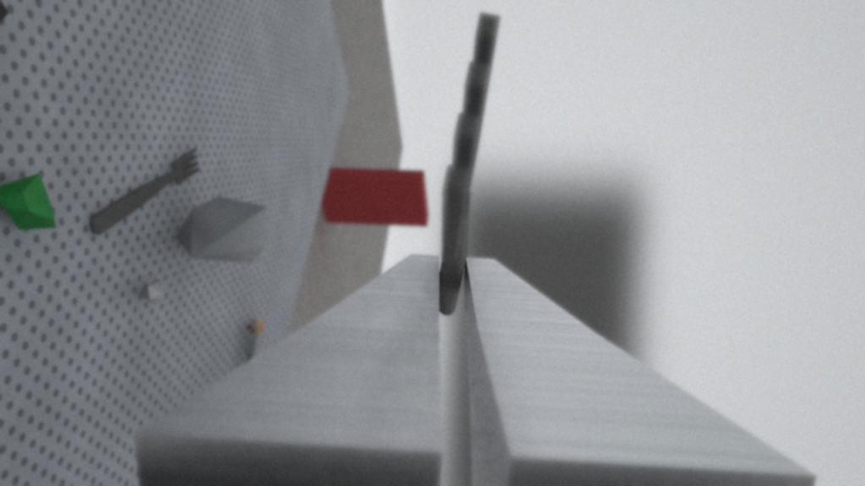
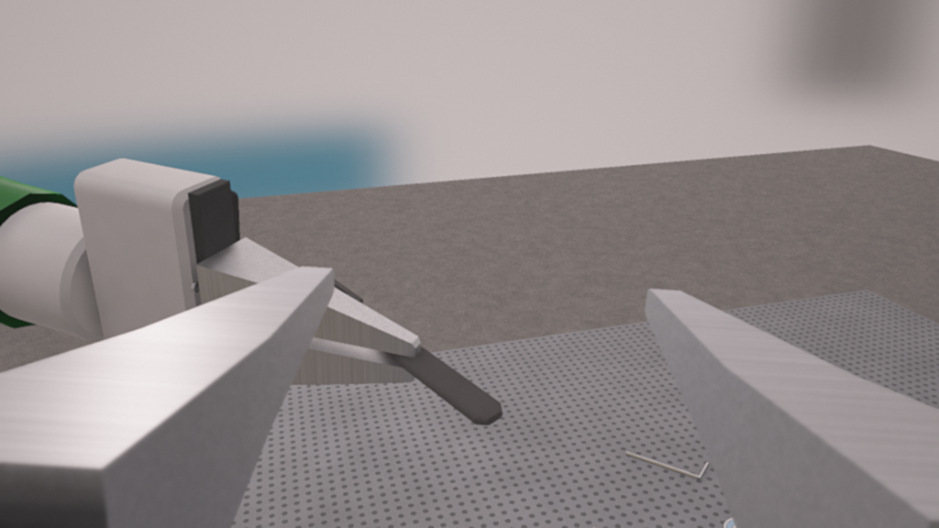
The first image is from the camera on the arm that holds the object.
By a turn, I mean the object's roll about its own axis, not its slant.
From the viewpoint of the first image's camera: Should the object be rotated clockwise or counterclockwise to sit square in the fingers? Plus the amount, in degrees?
8° counterclockwise

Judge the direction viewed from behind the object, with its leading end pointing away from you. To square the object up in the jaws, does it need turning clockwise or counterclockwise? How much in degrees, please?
8° counterclockwise

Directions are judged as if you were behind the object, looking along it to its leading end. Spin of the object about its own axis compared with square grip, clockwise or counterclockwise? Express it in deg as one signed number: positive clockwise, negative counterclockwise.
8
